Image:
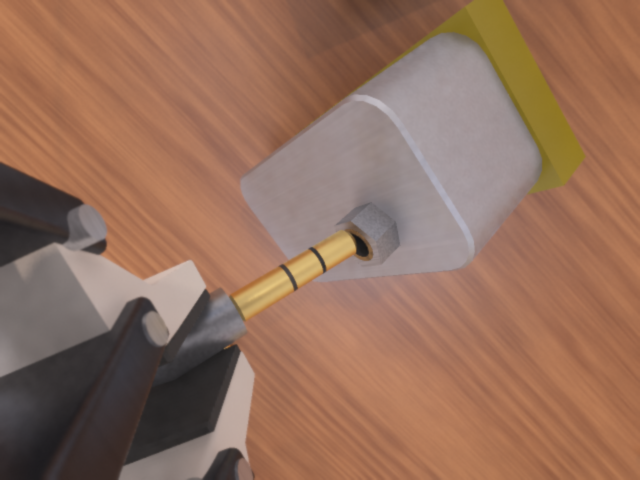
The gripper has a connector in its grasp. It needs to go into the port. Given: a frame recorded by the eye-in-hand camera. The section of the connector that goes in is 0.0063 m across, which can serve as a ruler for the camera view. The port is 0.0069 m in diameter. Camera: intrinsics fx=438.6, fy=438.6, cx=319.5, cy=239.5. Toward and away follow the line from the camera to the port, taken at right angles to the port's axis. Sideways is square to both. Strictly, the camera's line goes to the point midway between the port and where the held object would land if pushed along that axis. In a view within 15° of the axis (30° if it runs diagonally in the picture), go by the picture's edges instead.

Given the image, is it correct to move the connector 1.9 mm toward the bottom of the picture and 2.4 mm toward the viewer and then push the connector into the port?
Not yet. That move goes the wrong way. Tilt the connector's tail end 11° toward the bottom of the picture and 6° toward the viewer, pivoting on its tip. Shift the connector 1.9 mm toward the bottom of the picture and 2.4 mm away from the viewer. Then slide it straight in.
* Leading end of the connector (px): (350,240)
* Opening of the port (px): (357,245)
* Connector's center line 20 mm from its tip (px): (275,285)
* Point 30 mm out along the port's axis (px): (264,334)
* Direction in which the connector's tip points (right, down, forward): [0.81, -0.47, 0.35]
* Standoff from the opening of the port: 1.8 mm
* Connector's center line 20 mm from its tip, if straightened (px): (288,298)
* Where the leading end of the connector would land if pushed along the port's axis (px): (355,235)
